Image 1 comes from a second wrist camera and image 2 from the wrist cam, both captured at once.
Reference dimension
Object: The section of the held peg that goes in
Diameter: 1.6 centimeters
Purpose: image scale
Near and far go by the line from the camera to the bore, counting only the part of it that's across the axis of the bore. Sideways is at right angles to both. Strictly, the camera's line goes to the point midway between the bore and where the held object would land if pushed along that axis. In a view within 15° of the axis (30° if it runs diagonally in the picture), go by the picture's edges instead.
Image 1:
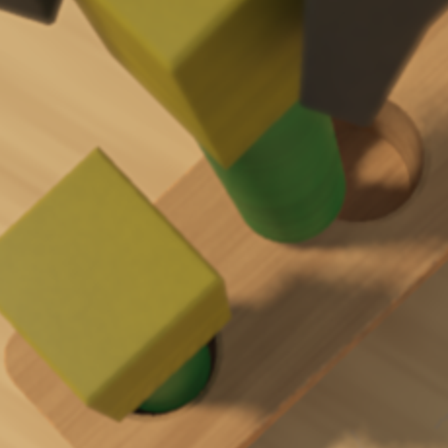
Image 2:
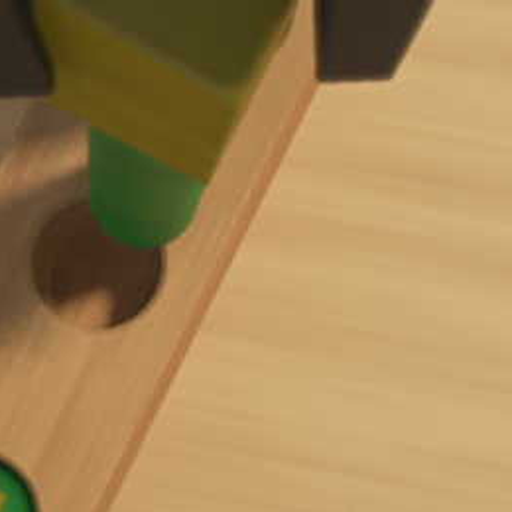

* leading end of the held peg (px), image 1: (290,189)
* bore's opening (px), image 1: (358,155)
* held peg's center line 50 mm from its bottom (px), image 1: (217,14)
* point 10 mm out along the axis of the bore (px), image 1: (365,130)
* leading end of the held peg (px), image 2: (143,193)
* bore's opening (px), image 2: (95,262)
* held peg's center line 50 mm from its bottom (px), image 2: (172,36)
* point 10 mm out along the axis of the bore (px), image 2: (83,247)
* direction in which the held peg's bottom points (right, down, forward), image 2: [-0.13, 0.02, 0.99]
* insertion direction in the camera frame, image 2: [0.04, 0.00, 1.00]
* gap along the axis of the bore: 3.2 mm
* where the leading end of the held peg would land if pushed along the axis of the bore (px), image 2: (145,199)
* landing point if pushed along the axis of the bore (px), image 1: (289,196)
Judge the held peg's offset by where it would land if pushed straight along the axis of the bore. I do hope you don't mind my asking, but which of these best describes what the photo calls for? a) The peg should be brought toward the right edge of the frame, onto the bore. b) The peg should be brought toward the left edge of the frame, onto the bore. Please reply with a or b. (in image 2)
b
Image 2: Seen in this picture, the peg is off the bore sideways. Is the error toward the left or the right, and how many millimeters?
Toward the right, 11.0 mm
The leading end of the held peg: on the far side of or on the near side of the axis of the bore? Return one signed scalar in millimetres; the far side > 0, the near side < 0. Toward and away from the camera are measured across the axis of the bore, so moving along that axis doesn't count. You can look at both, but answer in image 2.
+4.4
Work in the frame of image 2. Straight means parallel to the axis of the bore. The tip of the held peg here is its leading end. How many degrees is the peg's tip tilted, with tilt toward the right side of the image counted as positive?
-8.9°
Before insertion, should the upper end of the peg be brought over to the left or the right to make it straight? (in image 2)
left
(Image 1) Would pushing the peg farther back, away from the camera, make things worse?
No
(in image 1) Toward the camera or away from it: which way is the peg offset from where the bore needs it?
Toward
